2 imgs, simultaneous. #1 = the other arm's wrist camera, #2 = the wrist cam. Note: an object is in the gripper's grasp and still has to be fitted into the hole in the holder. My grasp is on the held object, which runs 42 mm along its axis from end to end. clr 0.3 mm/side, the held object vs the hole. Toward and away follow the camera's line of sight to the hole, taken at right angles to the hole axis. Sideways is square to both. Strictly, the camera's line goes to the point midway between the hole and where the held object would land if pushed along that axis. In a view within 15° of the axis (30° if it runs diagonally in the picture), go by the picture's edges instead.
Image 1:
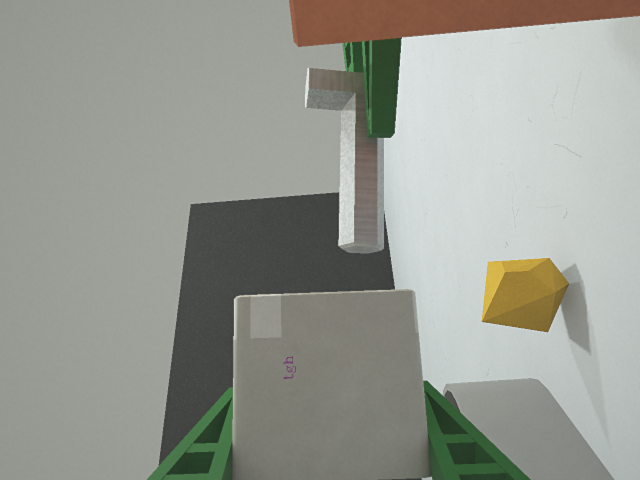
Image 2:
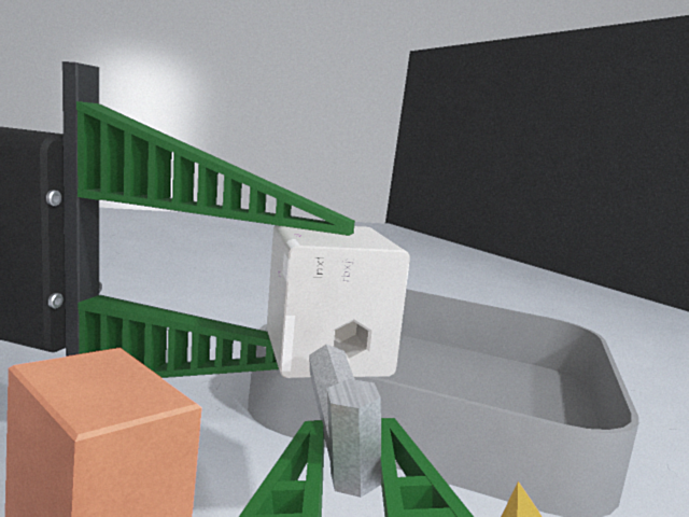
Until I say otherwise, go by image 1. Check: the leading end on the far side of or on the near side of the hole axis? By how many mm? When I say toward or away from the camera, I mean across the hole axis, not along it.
8.8 mm to the near side
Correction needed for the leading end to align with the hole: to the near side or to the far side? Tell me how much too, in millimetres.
8.8 mm to the far side
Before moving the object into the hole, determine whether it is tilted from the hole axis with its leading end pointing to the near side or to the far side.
far side
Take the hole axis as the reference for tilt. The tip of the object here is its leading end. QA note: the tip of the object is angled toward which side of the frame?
Left
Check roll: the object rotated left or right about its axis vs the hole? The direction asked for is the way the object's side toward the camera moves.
right
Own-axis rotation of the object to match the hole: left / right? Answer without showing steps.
left
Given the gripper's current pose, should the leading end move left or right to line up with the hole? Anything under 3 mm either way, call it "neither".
neither
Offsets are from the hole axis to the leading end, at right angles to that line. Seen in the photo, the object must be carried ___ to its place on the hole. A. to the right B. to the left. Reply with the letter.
B
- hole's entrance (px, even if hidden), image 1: [357, 306]
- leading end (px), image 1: [361, 249]
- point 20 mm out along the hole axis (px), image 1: [352, 221]
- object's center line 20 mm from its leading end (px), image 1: [362, 162]
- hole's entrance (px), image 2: [351, 341]
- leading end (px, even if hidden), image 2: [326, 361]
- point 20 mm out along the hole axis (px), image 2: [373, 373]
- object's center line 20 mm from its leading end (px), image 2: [339, 405]
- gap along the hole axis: 10.7 mm
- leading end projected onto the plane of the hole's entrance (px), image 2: [318, 344]
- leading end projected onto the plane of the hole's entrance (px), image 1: [364, 299]
